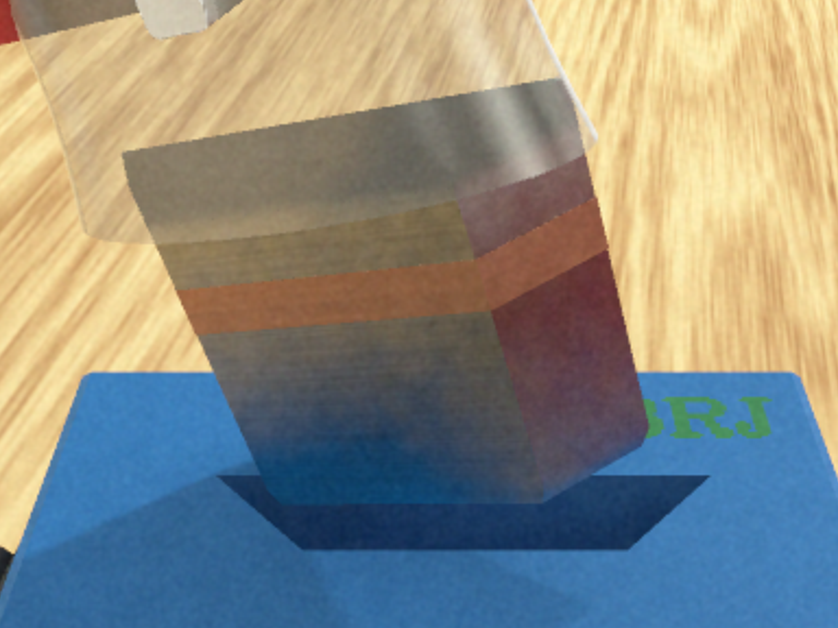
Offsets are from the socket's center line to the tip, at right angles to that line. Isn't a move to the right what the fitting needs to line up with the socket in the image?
Yes
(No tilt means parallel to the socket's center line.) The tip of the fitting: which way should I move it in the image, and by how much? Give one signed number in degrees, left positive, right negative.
17°
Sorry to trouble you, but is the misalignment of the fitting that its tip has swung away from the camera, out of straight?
No
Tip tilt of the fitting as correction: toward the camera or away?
As correction, the tip should be tilted 3° away from the camera.
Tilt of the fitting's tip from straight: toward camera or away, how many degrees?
Toward, 3°
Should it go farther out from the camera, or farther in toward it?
Farther out from the camera, 2.0 mm.
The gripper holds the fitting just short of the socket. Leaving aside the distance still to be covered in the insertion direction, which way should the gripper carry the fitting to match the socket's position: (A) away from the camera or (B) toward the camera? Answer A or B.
A
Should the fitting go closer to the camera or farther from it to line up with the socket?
Farther
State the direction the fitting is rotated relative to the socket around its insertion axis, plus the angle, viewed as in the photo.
clockwise, 23°
